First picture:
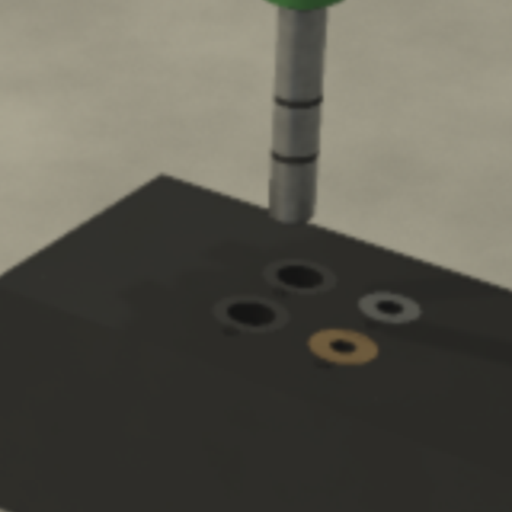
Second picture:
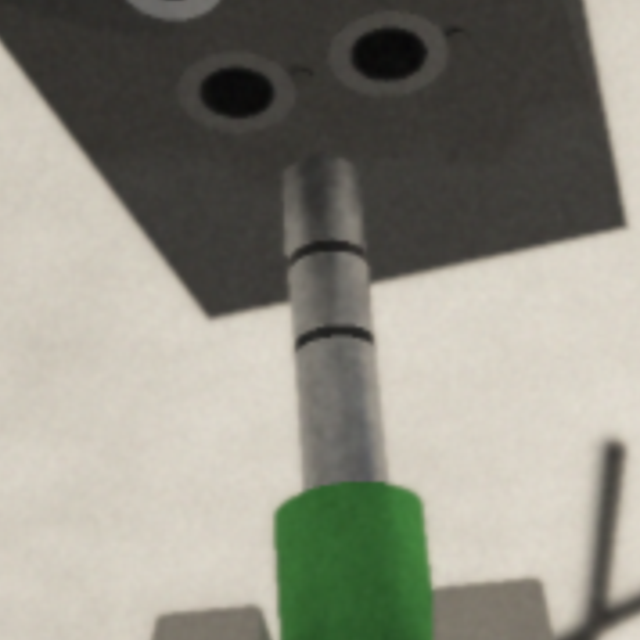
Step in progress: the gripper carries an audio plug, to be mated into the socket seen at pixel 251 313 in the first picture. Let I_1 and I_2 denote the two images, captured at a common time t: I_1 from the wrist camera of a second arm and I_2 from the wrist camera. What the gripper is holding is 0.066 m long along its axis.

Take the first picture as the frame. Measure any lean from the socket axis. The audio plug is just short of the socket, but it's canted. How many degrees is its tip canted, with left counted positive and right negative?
-5°
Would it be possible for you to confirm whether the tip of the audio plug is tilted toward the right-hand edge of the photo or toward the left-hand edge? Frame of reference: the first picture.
It is tilted toward the right-hand edge.
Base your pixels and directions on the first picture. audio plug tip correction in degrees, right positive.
-5
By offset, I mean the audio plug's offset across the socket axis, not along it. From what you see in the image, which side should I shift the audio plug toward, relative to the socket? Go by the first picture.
The left
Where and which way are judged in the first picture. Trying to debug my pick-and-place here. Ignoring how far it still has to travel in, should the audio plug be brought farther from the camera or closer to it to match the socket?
Closer
